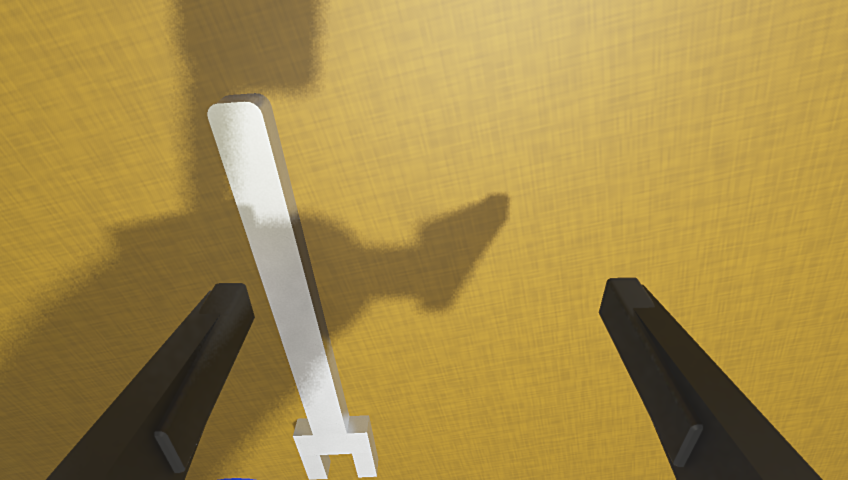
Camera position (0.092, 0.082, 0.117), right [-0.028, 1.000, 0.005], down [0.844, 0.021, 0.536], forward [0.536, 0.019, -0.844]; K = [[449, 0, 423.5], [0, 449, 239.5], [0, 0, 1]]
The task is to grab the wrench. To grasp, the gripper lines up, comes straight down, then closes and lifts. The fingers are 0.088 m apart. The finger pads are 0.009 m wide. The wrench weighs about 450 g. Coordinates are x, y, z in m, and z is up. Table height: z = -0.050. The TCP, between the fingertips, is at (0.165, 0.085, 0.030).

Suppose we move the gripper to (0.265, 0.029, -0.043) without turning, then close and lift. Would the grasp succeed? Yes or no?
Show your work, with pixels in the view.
Open fingertips: (221, 357) and (395, 354)
Their height above the table: 0.007 m
Way in: clear.
The fingers overlap it by 0.005 m from their tips.
Width at the pads: 0.019 m
Once gripped, the pads press on it head-on.
Weight: about 450 g
Center of mass: (310, 351), 0.003 m horizontally from the middle of where it's gripped
The pads can hold that.
Answer: Yes

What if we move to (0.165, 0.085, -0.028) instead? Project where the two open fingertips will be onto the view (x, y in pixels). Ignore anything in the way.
(302, 196) and (547, 192)

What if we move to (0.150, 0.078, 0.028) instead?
(214, 245) and (587, 240)

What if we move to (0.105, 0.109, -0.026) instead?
(360, 11) and (670, 6)

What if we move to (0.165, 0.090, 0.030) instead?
(270, 301) and (621, 296)

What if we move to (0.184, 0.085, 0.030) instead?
(263, 354) and (585, 350)

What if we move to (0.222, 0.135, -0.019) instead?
(437, 331) and (650, 328)

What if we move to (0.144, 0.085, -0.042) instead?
(304, 125) and (548, 121)
